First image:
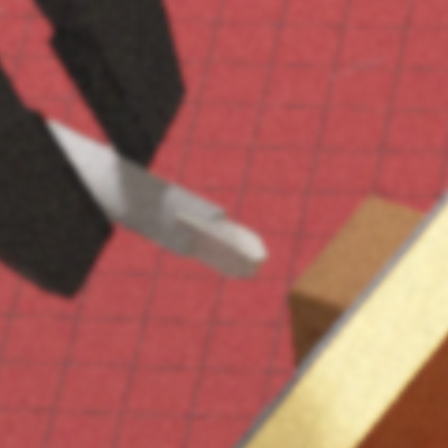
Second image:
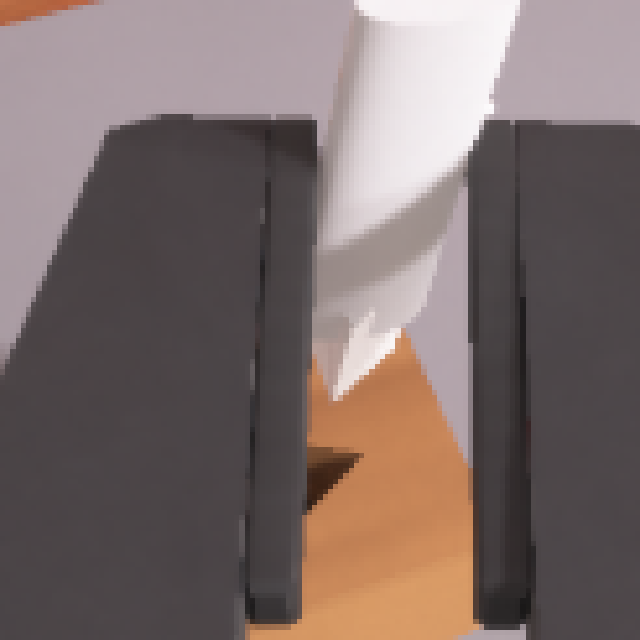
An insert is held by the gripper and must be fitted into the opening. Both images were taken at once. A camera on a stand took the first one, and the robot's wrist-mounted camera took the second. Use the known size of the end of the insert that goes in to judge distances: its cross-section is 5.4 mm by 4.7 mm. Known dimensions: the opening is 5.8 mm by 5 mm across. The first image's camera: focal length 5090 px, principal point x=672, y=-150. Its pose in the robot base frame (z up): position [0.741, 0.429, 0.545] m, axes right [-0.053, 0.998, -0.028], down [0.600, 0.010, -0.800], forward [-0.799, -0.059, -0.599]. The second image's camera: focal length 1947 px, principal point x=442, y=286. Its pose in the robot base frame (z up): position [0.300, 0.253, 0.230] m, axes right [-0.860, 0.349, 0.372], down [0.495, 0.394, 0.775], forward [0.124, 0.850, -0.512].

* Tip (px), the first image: x=259, y=263
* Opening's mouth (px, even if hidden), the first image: x=336, y=301
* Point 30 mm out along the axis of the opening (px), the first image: x=105, y=223
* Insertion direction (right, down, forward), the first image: [0.89, 0.26, -0.39]
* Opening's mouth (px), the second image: x=315, y=469
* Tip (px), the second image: x=336, y=383
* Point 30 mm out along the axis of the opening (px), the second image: x=308, y=182
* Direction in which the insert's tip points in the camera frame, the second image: [-0.18, 0.55, 0.81]
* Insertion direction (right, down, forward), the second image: [-0.04, 0.56, 0.82]
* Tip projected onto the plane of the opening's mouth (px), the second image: x=337, y=470
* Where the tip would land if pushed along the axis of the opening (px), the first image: x=341, y=291
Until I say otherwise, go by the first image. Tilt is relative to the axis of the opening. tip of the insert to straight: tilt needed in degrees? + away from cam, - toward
+3°
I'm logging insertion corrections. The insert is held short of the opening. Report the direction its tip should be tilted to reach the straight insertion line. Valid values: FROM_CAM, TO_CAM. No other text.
FROM_CAM
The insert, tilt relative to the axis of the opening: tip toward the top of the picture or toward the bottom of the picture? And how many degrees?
Down, 8°
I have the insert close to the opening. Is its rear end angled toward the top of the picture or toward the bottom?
Top
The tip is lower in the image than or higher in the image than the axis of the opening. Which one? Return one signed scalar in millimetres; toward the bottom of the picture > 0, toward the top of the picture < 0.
-1.3
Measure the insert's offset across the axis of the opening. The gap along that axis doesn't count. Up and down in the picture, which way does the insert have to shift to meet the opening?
Down
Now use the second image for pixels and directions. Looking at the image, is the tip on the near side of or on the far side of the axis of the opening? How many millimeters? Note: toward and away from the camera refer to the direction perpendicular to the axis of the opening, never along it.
Near side, 0.1 mm
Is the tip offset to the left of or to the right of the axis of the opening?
Right
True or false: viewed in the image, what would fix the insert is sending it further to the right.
False
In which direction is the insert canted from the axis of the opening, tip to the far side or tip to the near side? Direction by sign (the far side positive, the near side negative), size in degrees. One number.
+1
